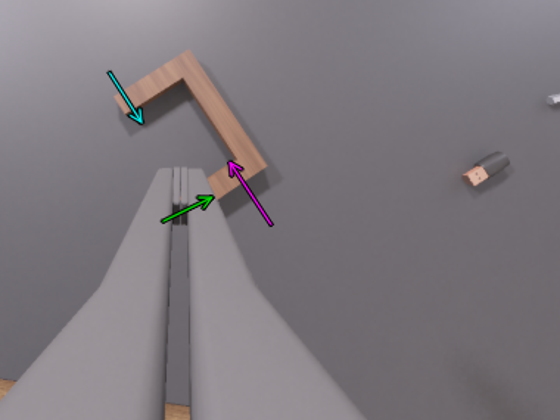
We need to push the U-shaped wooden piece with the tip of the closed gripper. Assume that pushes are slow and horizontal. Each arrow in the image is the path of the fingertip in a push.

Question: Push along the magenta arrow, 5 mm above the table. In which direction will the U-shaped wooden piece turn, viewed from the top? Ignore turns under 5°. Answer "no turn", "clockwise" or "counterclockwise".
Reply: no turn
